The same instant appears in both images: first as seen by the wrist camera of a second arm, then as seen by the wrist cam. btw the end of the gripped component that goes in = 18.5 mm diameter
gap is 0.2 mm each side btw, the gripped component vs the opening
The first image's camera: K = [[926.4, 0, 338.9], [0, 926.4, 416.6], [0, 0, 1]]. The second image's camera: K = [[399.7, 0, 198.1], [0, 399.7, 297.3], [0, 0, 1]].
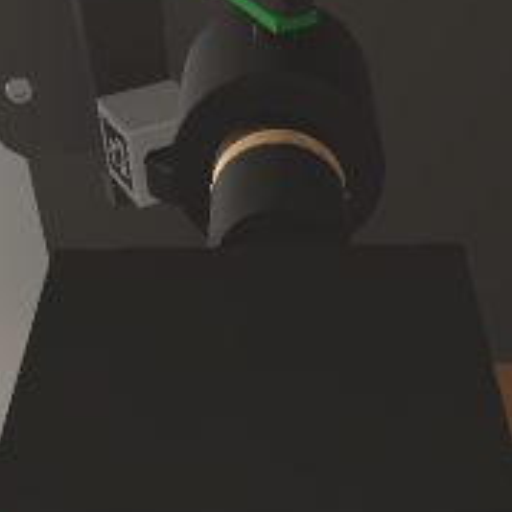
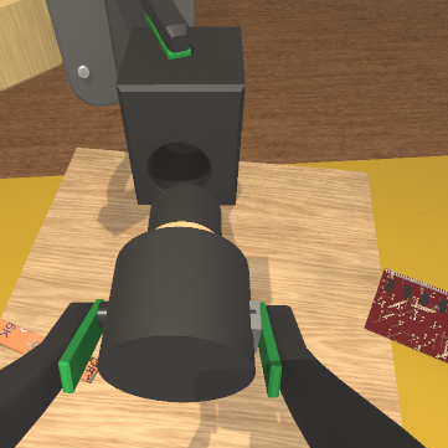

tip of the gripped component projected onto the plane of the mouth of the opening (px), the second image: x=189, y=160
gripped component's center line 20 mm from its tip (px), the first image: x=278, y=180
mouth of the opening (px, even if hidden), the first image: x=314, y=351
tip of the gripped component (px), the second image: x=186, y=209
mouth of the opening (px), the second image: x=179, y=171
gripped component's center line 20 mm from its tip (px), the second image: x=182, y=268
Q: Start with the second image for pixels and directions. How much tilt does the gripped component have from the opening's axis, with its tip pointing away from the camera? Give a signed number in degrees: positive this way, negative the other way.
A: 0
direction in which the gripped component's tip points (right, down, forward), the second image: [0.02, -0.82, 0.57]
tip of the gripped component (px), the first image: x=279, y=264
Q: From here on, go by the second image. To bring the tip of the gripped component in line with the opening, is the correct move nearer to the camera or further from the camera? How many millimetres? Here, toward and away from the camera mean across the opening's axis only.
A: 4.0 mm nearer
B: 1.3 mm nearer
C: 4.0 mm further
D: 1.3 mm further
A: C
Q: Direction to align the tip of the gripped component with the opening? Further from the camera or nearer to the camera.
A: further
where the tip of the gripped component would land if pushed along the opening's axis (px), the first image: x=281, y=373
